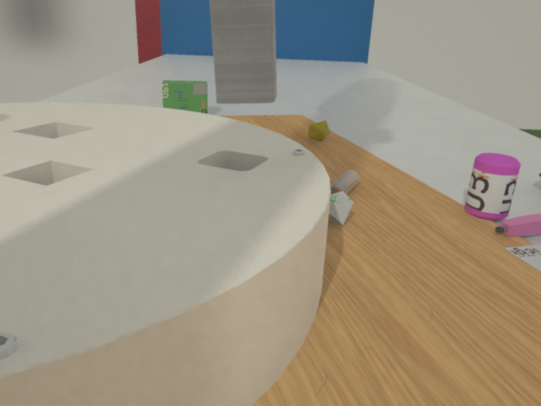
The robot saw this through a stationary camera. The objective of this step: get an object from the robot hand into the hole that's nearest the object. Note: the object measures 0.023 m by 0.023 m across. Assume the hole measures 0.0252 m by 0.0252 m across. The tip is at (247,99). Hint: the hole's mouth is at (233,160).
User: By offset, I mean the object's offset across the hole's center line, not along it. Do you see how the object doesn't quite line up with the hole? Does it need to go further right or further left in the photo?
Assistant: It needs to go further left.
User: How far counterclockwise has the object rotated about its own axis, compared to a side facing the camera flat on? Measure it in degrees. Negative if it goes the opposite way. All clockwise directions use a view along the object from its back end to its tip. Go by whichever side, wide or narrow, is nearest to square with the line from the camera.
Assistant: -7
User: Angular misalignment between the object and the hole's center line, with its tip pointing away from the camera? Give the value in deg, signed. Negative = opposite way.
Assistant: -1
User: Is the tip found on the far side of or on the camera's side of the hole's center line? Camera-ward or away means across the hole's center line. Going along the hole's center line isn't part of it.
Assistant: Camera's side
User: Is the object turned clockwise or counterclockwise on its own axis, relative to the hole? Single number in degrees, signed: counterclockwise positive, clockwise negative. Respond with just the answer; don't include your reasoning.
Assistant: 20
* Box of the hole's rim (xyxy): [193, 149, 271, 172]
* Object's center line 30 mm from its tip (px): (244,20)
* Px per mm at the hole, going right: 2.3
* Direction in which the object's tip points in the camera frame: [0.03, 0.93, 0.36]
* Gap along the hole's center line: 27.0 mm
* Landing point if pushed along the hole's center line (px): (246,162)
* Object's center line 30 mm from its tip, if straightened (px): (249,20)
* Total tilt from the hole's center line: 4 degrees
